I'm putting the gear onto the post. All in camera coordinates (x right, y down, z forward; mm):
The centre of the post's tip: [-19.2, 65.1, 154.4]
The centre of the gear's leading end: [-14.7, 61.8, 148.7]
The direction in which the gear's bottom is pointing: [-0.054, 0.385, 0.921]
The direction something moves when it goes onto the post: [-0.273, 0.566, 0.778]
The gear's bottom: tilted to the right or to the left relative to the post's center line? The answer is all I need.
right

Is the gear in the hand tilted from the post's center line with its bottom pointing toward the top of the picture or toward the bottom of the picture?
up

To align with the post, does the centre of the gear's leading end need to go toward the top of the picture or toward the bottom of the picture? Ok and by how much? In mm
up, 0.7 mm

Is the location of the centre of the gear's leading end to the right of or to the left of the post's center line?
right
